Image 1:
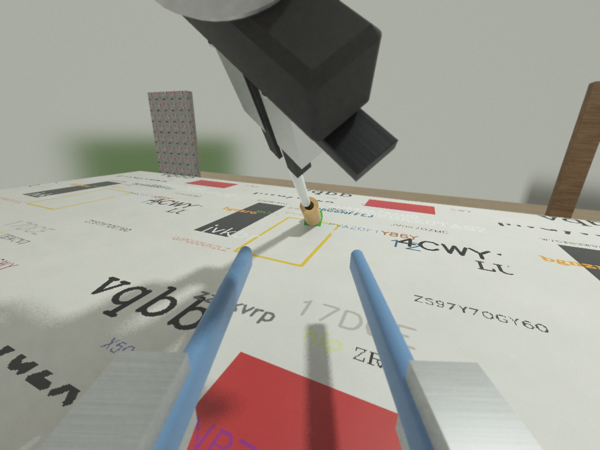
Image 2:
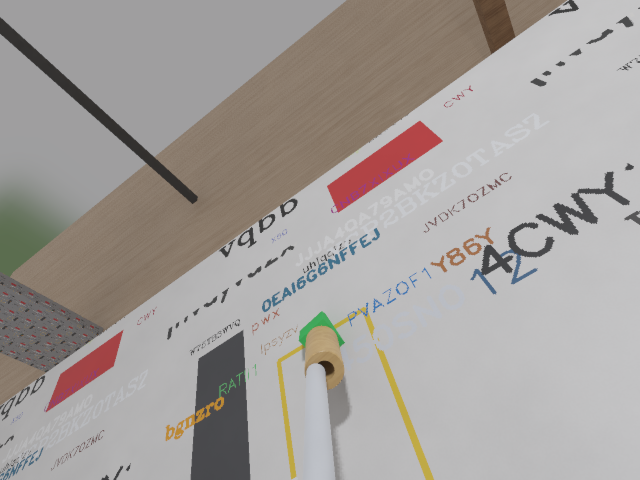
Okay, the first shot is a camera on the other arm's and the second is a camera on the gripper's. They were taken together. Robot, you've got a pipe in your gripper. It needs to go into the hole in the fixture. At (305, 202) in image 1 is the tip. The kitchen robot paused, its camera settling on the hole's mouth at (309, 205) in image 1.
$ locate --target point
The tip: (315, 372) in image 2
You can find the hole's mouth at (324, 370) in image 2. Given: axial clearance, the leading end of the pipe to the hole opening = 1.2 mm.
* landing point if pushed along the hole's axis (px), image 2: (315, 371)
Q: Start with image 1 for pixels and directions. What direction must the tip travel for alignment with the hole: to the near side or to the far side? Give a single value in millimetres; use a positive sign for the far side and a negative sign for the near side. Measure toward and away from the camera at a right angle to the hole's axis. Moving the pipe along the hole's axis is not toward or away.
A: -3
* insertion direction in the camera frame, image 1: [0.13, 0.24, 0.96]
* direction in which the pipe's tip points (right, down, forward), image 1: [0.13, 0.24, 0.96]
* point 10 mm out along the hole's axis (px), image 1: (308, 202)
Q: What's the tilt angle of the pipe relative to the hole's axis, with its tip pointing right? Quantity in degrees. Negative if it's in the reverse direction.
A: 0
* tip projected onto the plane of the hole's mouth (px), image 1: (306, 203)
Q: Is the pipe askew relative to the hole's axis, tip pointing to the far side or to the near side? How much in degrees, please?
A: 0°
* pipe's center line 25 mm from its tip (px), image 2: (316, 396)
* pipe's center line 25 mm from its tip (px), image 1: (302, 193)
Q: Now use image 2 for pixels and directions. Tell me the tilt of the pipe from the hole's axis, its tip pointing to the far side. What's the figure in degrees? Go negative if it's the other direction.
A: 0
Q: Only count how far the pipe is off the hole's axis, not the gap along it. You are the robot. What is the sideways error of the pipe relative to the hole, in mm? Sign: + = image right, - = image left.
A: -4 mm
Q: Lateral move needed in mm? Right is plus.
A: 4 mm
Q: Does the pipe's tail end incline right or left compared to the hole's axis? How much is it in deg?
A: 0°
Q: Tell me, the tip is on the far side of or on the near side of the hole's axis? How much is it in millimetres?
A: 0 mm
